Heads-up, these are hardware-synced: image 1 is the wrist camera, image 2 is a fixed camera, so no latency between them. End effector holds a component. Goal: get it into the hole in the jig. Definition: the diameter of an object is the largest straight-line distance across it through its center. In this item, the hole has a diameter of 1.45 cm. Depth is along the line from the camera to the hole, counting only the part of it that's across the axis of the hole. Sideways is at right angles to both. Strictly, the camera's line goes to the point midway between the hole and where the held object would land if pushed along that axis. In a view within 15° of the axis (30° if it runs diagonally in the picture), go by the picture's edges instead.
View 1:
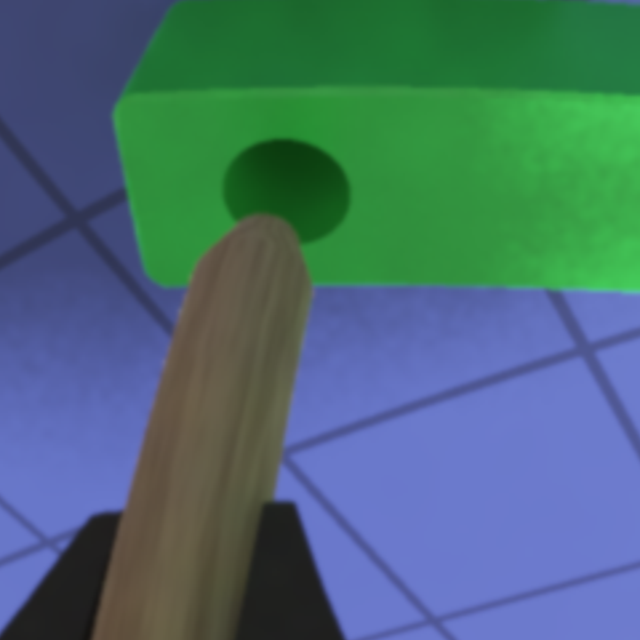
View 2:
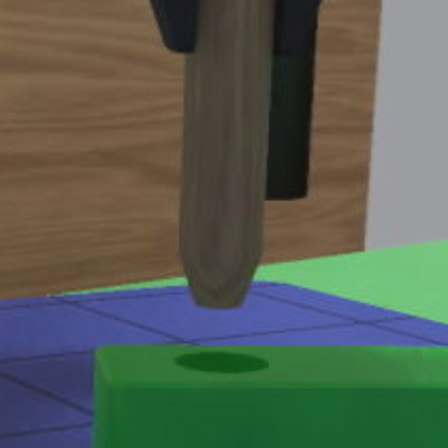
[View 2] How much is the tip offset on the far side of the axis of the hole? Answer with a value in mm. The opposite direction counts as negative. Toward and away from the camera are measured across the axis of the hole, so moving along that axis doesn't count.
0
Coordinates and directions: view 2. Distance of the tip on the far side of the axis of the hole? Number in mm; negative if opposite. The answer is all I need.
0
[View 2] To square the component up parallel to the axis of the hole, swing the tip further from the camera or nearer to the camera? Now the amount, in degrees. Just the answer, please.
0°
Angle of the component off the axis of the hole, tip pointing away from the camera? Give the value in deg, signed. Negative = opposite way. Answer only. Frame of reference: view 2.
0
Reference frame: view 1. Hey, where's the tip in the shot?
(264, 242)
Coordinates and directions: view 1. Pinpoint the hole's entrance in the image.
(286, 193)
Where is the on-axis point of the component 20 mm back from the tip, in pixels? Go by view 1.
(229, 375)
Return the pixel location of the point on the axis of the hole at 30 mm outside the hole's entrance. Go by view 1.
(237, 384)
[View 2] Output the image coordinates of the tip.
(218, 304)
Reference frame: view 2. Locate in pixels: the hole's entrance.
(221, 362)
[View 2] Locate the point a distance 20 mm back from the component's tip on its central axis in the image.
(223, 169)
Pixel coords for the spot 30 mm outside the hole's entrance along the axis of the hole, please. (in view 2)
(230, 160)
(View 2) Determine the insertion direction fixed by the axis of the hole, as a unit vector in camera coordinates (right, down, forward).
[-0.03, 0.95, 0.30]
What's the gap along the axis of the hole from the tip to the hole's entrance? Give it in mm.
9 mm
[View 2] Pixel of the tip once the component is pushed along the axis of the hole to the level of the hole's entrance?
(215, 362)
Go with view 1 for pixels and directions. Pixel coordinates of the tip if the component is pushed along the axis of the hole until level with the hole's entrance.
(277, 193)
